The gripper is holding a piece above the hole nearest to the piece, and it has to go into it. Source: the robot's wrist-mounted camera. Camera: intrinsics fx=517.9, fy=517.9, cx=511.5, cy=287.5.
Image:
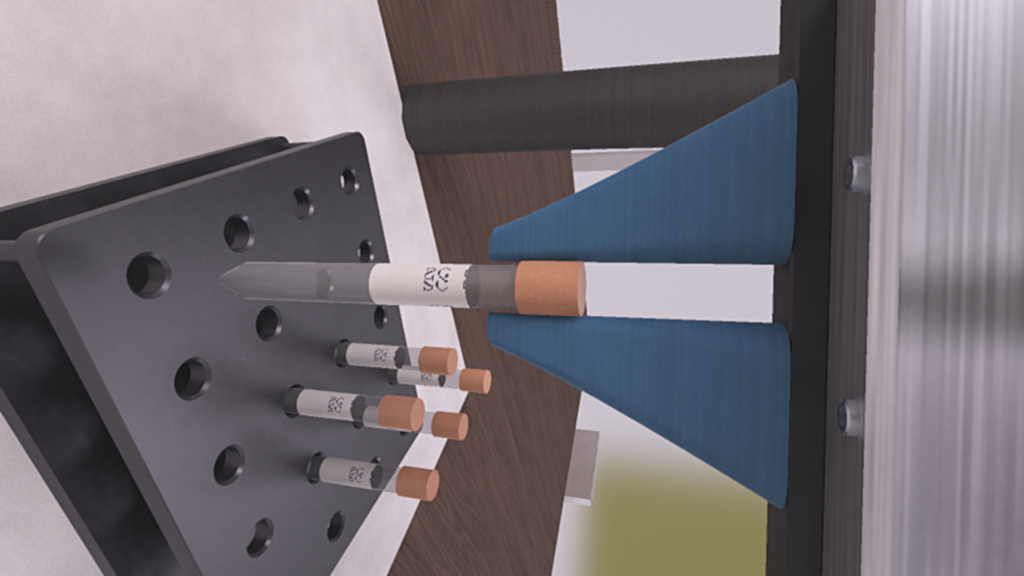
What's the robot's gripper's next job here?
It's lined up and straight, so guide it straight in.

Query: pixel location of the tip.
[222, 279]

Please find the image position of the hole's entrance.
[149, 275]

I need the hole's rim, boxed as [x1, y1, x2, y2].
[130, 255, 168, 295]

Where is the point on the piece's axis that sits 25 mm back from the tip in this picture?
[309, 282]

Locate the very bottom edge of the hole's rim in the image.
[149, 295]

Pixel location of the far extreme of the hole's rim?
[168, 276]

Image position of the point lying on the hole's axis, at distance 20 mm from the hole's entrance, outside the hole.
[212, 277]

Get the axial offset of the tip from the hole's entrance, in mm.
23.2

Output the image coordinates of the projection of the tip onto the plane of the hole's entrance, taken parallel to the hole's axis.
[149, 277]
